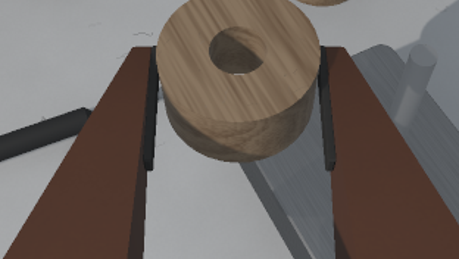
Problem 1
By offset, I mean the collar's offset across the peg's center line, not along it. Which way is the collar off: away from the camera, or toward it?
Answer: toward
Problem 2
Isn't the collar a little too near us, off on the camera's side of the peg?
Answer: Yes
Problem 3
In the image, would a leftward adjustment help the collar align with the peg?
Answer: No
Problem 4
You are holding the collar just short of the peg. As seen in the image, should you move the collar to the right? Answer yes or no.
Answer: Yes
